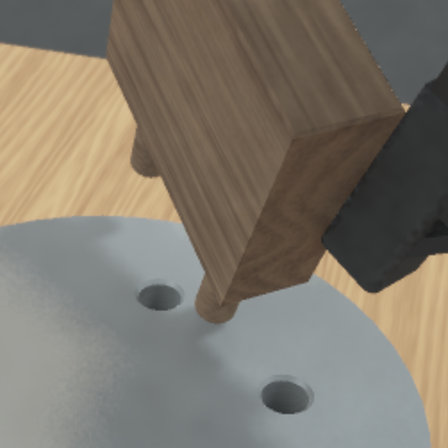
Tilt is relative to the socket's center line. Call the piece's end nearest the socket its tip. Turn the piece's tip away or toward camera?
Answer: toward
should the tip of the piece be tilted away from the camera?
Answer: no
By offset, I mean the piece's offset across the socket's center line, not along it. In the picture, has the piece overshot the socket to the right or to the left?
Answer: It has overshot to the left.
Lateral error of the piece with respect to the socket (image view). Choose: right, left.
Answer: Left
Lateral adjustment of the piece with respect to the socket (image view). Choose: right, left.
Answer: Right
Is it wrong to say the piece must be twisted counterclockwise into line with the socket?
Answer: No
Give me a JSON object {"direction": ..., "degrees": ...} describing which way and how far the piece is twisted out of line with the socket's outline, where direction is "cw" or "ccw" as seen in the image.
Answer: {"direction": "cw", "degrees": 16}
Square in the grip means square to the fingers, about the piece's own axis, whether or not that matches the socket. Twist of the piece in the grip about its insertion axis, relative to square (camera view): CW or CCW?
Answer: CW
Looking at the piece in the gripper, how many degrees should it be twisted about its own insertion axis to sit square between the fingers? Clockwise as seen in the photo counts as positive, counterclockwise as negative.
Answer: -16°
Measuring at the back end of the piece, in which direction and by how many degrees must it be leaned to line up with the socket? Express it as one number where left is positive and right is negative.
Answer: +8°
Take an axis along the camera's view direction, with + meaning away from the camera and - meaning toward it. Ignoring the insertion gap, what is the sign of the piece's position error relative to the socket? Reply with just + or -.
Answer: +
